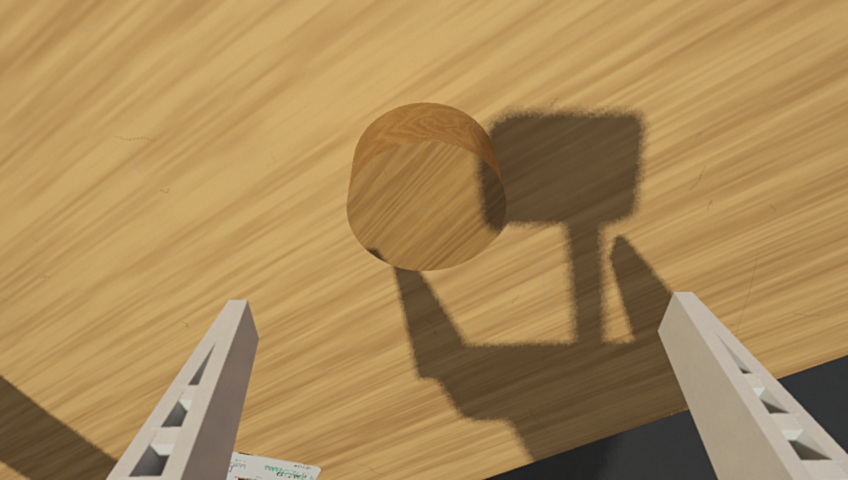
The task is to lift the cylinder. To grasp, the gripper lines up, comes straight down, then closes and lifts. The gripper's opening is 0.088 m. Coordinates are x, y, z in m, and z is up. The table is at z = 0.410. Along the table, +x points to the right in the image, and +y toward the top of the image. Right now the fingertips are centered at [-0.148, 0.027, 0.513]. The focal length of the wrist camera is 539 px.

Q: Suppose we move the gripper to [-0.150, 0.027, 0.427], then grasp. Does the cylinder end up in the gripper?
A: No.

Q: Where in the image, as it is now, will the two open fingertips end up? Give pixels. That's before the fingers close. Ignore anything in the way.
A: [303, 128] and [564, 125]
